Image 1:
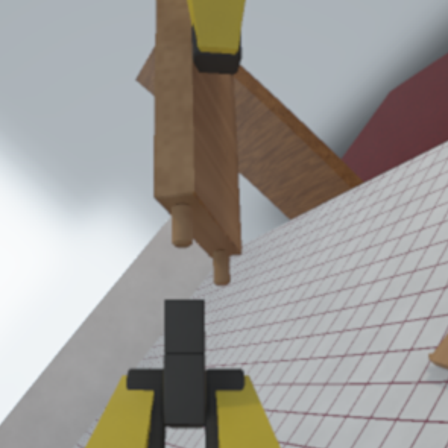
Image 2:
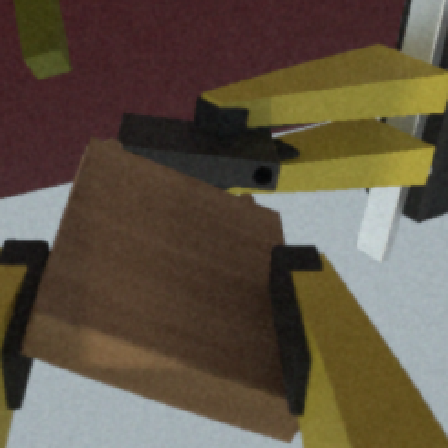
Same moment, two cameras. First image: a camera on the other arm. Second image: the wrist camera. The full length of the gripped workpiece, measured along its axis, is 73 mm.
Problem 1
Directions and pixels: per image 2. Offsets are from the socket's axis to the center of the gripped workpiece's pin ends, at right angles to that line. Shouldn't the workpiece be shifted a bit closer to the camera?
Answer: No
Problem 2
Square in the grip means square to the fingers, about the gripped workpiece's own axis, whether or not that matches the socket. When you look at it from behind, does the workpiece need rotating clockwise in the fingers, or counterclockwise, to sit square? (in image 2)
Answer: counterclockwise
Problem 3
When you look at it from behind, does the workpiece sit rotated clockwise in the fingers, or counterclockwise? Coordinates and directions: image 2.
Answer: clockwise
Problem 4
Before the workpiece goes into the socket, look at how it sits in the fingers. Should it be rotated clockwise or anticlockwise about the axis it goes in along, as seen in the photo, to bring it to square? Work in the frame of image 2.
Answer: It should be rotated anticlockwise.
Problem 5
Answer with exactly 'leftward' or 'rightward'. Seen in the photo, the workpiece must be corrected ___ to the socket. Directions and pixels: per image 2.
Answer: rightward
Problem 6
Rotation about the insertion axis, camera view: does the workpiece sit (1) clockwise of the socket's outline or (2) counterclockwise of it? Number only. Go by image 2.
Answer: 1
